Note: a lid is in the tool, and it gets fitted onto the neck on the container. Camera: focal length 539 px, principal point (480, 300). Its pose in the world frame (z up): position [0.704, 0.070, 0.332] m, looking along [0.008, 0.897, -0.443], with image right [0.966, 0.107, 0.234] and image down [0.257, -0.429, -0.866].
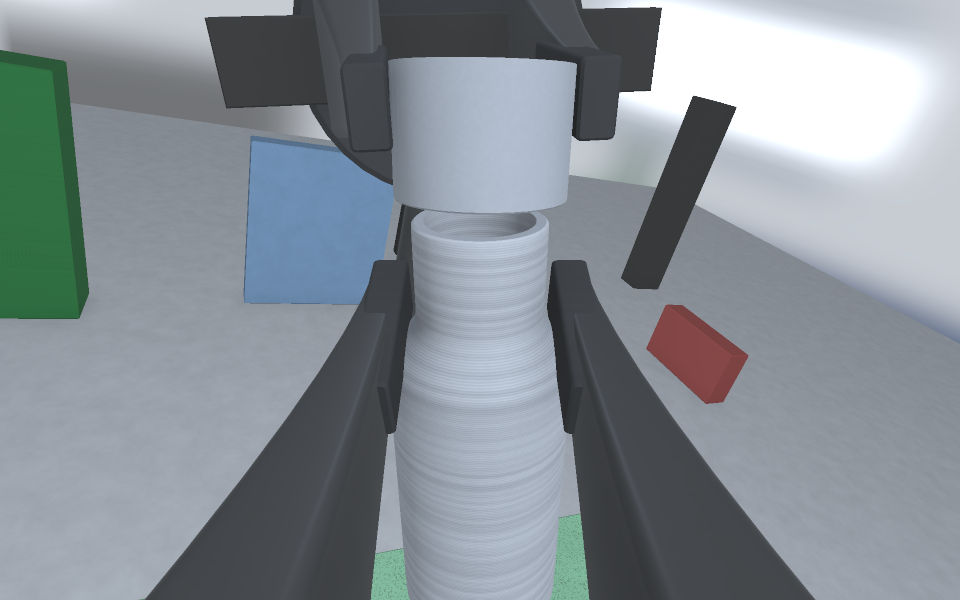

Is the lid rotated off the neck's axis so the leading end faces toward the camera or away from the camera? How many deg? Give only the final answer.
toward, 5 degrees
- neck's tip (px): (479, 219)
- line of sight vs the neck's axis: 73 degrees
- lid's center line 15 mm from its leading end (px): (481, 106)

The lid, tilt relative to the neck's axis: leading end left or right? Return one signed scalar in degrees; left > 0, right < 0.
1

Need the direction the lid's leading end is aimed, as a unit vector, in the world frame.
[0.23, -0.09, -0.97]
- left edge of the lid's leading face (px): (394, 195)

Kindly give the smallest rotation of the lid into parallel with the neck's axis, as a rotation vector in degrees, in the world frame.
[5, 0, 1]
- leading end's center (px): (480, 197)
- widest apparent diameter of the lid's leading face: 173 px
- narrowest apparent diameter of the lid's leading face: 30 px
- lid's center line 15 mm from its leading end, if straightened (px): (480, 107)
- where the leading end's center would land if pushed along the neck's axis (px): (480, 218)
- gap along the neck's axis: 0.0039 m

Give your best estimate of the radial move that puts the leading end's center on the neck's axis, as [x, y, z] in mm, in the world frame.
[0.0, -0.2, 0.0]
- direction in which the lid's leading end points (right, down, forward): [-0.02, 0.94, 0.35]
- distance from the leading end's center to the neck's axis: 0.0002 m
